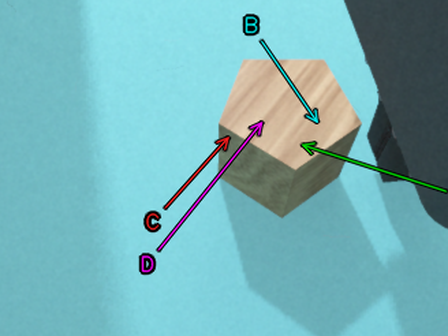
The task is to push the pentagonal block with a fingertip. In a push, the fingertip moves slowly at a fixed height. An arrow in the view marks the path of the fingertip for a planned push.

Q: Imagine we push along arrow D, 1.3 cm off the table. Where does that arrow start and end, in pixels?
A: From (158, 249) to (261, 123)

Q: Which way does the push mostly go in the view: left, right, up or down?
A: up

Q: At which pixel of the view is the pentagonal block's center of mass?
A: (282, 134)

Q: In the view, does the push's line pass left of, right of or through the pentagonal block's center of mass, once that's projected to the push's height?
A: Left of it

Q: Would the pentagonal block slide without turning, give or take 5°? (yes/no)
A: no
